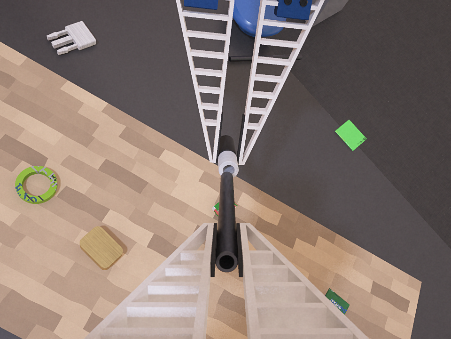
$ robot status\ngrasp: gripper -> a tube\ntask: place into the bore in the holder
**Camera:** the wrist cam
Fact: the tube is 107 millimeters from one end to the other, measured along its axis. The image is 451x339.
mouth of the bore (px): (228, 170)
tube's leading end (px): (226, 177)
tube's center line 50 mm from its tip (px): (226, 204)
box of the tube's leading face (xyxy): [220, 171, 233, 183]
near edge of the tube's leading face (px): (226, 171)
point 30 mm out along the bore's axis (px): (231, 197)
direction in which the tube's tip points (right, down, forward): [0.00, -0.22, 0.98]
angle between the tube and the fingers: 0°
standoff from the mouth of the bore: 0.0153 m
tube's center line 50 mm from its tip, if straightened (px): (232, 232)
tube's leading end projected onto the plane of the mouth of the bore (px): (225, 164)
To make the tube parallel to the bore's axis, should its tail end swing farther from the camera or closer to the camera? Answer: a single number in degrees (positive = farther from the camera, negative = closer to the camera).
16
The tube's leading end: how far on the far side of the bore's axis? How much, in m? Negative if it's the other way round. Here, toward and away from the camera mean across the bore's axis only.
-0.0039
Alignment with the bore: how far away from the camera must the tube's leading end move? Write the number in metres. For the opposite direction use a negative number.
0.0039
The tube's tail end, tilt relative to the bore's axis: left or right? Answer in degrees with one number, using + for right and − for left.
-1
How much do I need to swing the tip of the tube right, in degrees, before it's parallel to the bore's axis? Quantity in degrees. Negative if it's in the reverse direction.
-1
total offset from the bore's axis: 0.0042 m
